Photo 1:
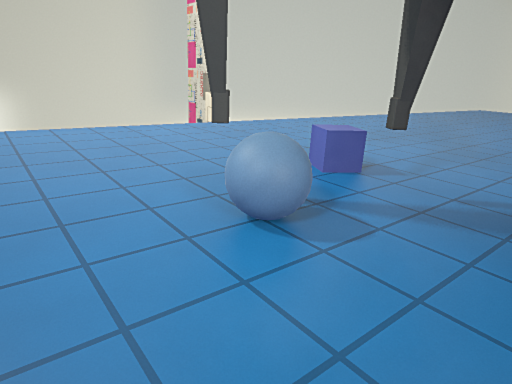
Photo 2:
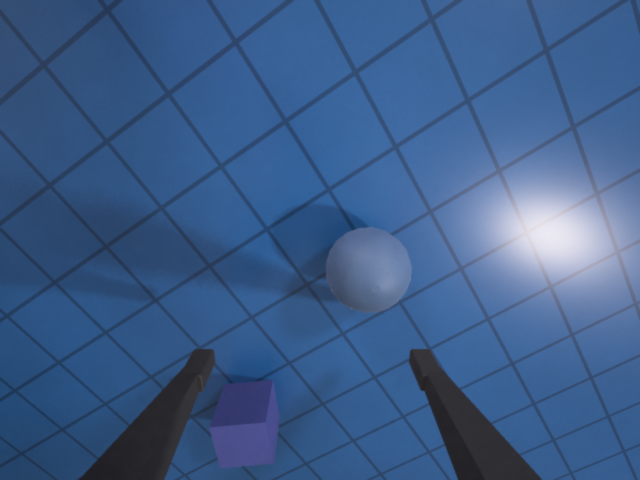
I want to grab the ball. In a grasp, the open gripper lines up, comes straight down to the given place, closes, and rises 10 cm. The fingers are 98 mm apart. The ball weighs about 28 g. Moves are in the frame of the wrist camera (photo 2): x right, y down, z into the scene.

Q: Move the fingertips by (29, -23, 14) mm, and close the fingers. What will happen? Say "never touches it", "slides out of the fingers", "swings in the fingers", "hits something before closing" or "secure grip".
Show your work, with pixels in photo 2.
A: Open fingertips: (275, 305) and (453, 305)
Their height above the table: 24 mm
Way in: clear.
The fingers overlap it by 12 mm from their tips.
They meet a corner or a slope.
That's too steep for friction to hold.
Answer: slides out of the fingers
